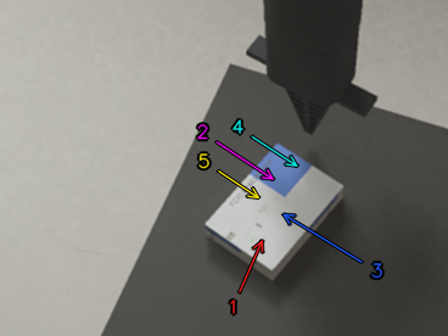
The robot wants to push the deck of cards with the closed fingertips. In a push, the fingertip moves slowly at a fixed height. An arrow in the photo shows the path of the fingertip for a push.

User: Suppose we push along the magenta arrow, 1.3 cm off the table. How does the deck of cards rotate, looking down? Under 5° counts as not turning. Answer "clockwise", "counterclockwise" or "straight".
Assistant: clockwise
